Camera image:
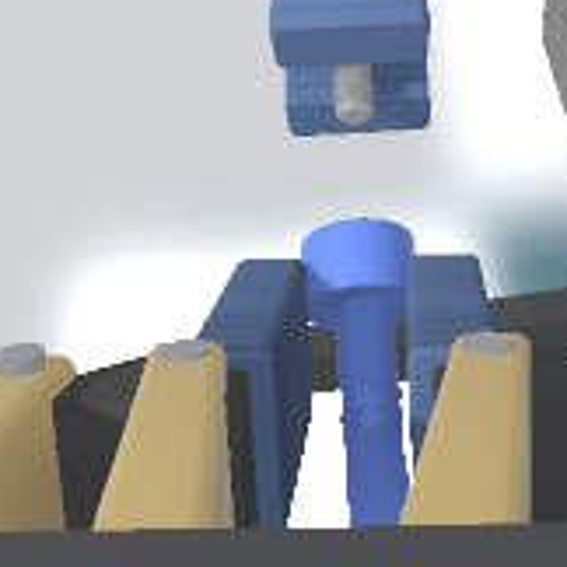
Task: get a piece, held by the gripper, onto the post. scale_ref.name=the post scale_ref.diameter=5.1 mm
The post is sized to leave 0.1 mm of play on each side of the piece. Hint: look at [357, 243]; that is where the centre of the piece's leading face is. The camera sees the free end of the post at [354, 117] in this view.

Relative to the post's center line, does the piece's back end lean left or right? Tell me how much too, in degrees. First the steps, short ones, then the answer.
Leading end at [357, 243]
30 mm back along its center line: [377, 482]
If it were straight, that would be at [362, 477]
The difference has a component of 14.1 px right
At about 8.97 px/mm, that's 14.1 / 8.97 = 1.6 mm
Its back end leans asin(1.6 / 30) = 3° that way, so its leading end points left
Answer: Right, 3°
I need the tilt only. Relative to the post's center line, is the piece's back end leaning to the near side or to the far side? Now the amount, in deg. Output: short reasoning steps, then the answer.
If it were straight, the piece would be seen about 59° from end-on
It's seen about 64° from end-on
Its back end leans 64 - 59 = 5° to the far side, so its leading end points to the near side
Answer: Far side, 5°
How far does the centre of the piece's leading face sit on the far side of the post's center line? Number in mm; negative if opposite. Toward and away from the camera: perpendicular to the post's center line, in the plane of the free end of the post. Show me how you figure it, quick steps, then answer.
Leading end at [357, 243], post at [354, 117]
Gap along the axis ≈ 18.1 mm
Pushed straight on, it lands at [354, 130]
Its miss has a component of 13.0 px to the far side
Scale that way ≈ 4.47 px/mm
Offset = 13.0 / 4.47 = 2.9 mm
Answer: 2.9
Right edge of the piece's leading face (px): [413, 239]
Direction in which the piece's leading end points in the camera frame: [-0.08, -0.86, 0.50]
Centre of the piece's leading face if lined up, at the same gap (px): [356, 231]
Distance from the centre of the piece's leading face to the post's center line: 2.9 mm
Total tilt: 5°
